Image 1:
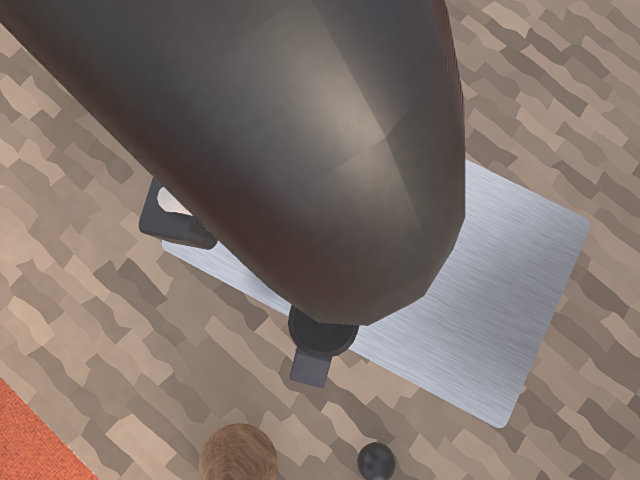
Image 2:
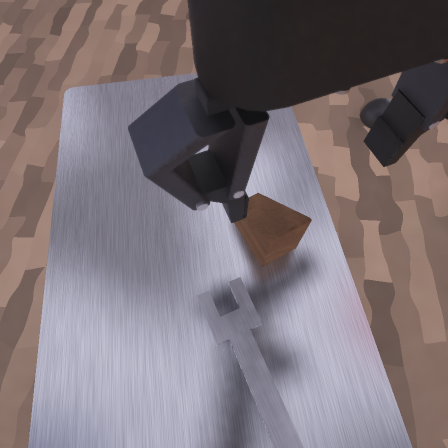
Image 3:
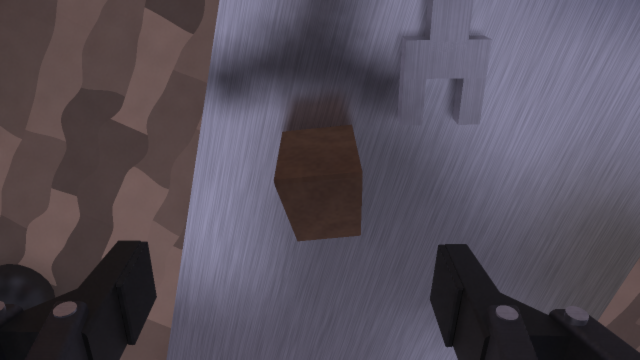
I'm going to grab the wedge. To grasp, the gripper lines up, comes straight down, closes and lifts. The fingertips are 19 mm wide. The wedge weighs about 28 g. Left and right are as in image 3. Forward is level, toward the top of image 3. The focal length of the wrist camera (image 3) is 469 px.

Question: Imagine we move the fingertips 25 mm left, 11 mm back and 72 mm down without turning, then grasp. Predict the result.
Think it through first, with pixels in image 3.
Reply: Open fingertips: (149, 187) and (333, 190)
Their height above the table: 17 mm
Way in: a finger hits the wedge at (342, 194).
Answer: A finger hits the wedge on the way in.
